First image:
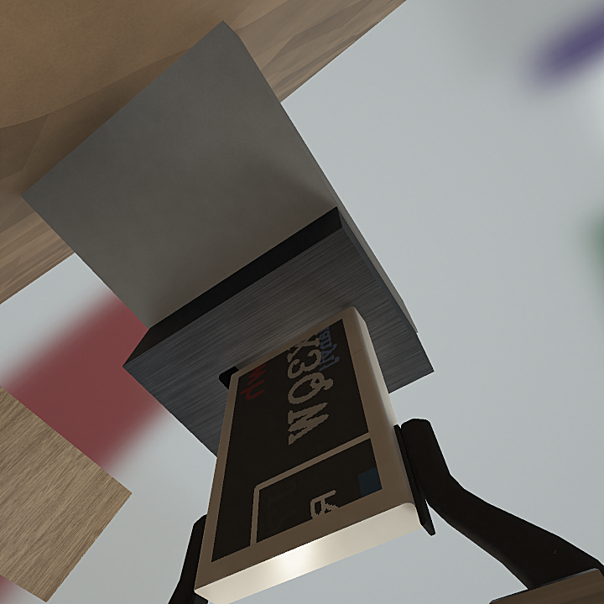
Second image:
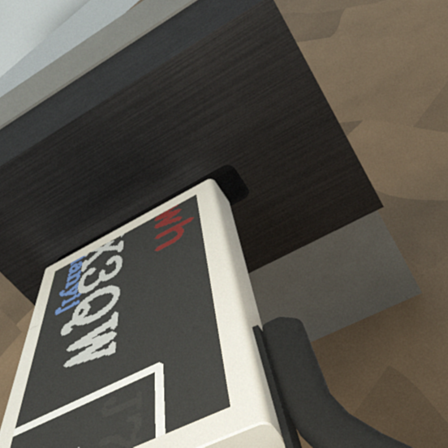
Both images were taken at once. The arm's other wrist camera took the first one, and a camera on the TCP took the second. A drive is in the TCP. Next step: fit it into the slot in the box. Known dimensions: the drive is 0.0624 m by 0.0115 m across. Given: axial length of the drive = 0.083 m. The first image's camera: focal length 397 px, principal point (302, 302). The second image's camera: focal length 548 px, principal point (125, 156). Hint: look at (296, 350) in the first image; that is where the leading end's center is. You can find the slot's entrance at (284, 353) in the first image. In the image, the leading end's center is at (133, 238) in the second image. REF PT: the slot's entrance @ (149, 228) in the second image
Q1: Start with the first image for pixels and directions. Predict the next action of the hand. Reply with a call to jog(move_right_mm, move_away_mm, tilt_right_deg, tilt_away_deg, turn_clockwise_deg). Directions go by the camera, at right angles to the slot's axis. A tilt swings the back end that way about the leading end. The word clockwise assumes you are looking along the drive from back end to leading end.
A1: jog(-4.7, 3.0, -3, -4, 0)
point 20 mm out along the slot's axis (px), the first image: (281, 383)
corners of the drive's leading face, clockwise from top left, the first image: (229, 375), (353, 304), (367, 324), (245, 391)
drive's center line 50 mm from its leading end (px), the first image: (300, 448)
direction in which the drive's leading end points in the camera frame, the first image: [-0.04, -0.50, 0.86]
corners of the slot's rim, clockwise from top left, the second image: (53, 260), (230, 161), (252, 194), (78, 287)
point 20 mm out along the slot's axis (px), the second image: (153, 271)
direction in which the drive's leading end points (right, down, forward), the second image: [0.04, -0.42, 0.91]
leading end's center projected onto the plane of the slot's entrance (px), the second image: (133, 235)
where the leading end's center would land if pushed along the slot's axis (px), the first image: (296, 348)
